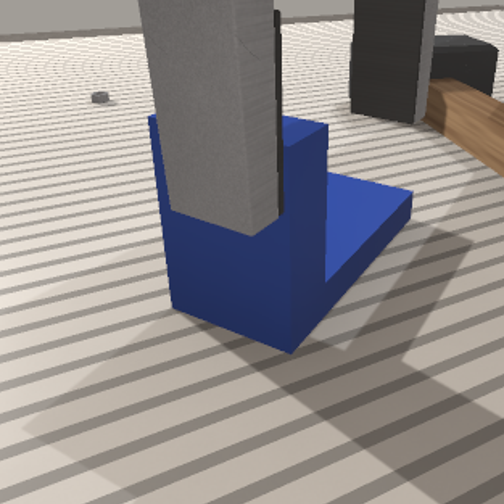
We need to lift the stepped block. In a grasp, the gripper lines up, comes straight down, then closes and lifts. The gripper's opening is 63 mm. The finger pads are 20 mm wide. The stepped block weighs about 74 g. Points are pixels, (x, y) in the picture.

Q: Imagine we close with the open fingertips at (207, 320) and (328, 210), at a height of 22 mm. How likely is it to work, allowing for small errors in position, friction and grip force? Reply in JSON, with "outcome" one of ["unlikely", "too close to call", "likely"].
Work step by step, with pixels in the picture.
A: Way in: clear.
The fingers overlap it by 38 mm from their tips.
Width at the pads: 18 mm
Once gripped, the pads press on it head-on.
Weight: about 74 g
Center of mass: (282, 227), 23 mm horizontally from the middle of where it's gripped
The pads can hold that.
Answer: {"outcome": "likely"}
